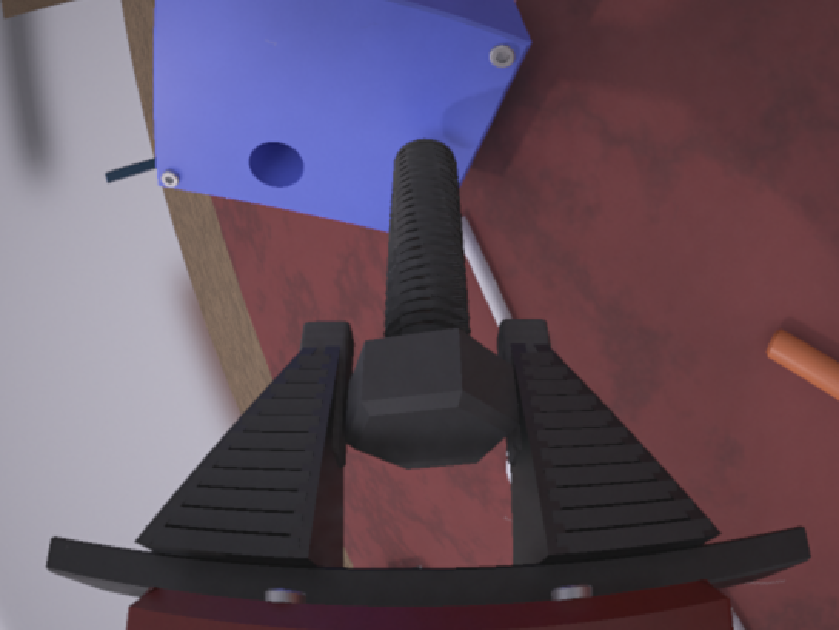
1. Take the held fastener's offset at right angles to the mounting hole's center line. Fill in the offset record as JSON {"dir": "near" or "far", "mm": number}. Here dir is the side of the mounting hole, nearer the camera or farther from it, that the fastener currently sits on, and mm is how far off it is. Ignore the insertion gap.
{"dir": "near", "mm": 20.1}
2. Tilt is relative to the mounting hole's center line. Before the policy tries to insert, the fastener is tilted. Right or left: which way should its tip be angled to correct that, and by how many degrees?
Right, 2 degrees
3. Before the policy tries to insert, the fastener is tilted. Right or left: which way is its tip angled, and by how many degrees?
Left, 2 degrees
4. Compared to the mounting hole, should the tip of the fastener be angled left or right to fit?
Right.
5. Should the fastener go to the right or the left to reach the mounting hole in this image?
The left
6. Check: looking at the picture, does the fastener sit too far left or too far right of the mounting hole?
Too far right
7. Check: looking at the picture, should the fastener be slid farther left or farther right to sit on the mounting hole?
Farther left
